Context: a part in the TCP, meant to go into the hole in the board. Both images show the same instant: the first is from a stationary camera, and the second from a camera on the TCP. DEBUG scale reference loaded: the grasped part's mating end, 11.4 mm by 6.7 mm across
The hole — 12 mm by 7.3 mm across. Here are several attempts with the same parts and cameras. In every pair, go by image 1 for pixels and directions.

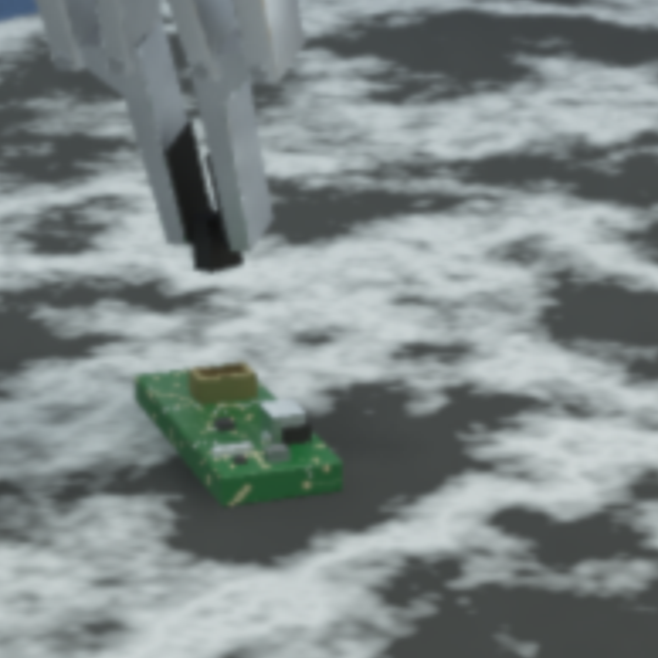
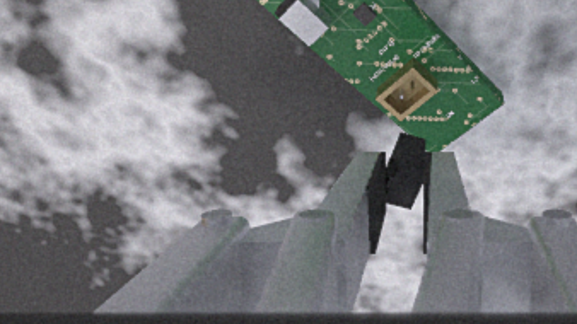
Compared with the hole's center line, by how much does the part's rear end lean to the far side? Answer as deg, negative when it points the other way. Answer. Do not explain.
3
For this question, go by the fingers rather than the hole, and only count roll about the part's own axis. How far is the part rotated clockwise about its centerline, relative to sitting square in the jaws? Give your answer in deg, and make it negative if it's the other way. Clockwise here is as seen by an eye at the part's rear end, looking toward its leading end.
21
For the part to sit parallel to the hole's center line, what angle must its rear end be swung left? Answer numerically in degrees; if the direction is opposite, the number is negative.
-1
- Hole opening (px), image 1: (222, 370)
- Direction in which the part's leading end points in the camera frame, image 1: [0.05, 0.99, 0.15]

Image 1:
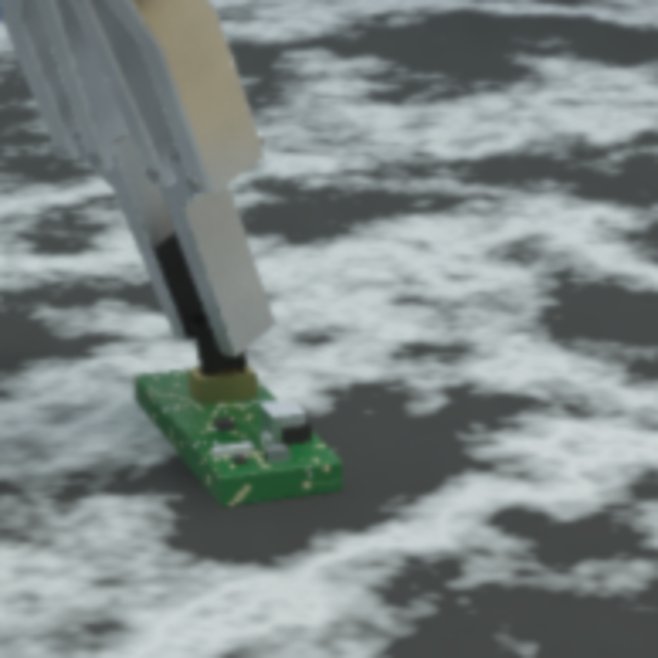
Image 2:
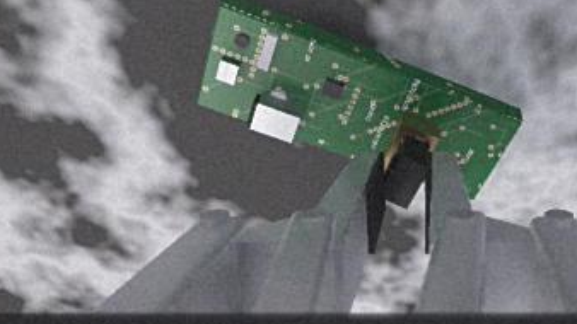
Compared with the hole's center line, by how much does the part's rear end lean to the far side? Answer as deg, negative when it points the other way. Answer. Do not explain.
-6
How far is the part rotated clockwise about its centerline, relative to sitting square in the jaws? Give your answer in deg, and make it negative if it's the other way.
27
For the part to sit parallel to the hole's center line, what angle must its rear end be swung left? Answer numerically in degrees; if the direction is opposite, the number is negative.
-6
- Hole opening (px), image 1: (222, 370)
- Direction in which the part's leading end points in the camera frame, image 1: [0.14, 0.95, 0.29]

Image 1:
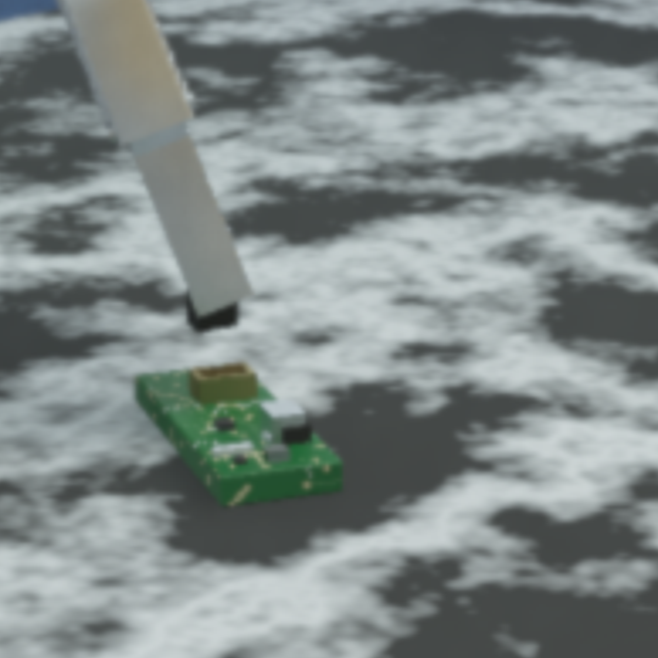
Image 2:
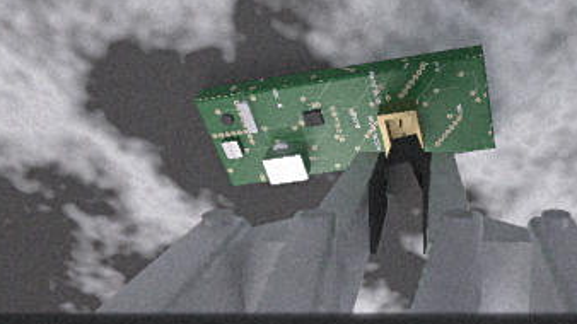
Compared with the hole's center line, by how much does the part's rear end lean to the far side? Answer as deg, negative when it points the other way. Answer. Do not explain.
-6
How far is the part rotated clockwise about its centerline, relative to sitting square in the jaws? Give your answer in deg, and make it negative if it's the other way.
-18
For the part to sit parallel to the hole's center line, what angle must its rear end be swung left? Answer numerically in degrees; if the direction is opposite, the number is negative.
1
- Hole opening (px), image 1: (222, 370)
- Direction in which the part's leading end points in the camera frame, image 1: [0.02, 0.95, 0.30]

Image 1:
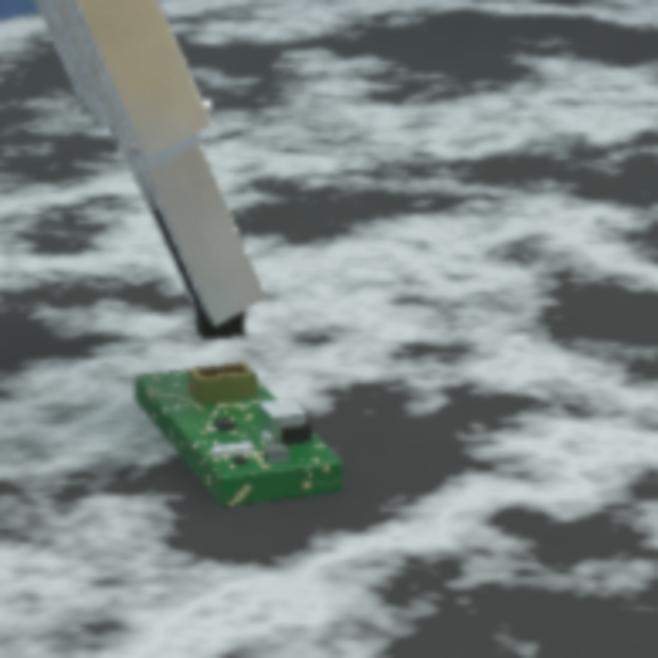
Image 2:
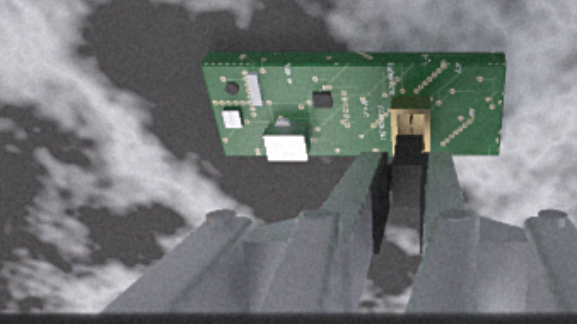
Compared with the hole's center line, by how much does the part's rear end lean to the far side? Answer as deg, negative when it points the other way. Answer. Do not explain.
0
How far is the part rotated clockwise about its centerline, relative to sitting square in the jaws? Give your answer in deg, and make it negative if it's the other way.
0
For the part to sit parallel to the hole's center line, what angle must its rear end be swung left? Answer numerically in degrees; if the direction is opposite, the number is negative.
0
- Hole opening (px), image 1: (222, 370)
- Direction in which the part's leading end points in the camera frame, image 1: [0.04, 0.98, 0.20]

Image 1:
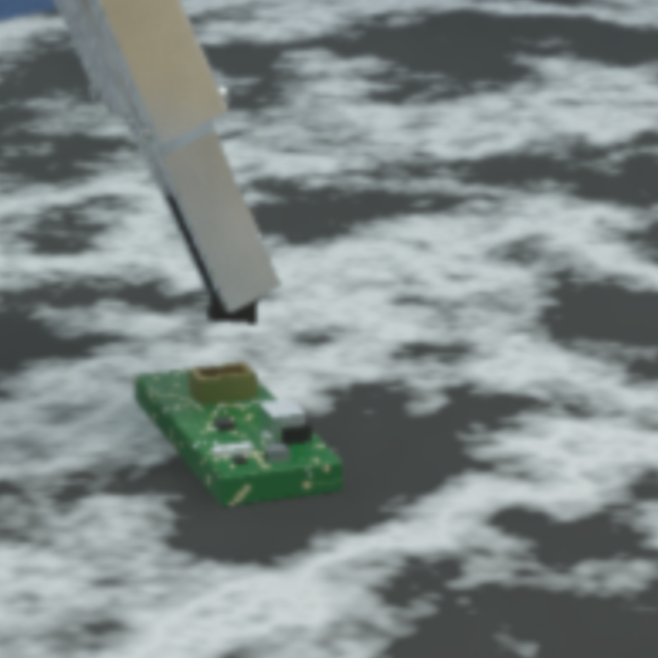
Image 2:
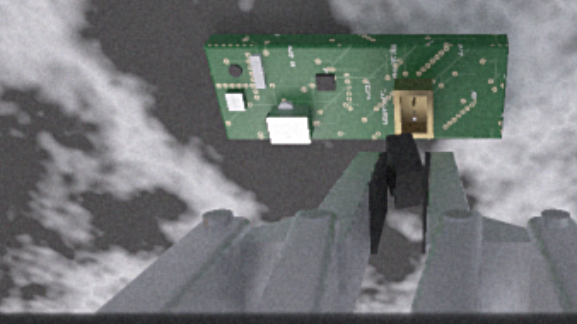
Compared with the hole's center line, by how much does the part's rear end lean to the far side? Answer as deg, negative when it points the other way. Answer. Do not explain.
18
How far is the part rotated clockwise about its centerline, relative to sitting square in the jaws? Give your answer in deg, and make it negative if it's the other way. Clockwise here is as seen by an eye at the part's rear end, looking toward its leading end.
4
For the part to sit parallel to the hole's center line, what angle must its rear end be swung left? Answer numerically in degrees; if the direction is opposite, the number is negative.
7
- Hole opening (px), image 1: (222, 370)
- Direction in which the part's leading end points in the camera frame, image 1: [-0.09, 0.99, -0.11]
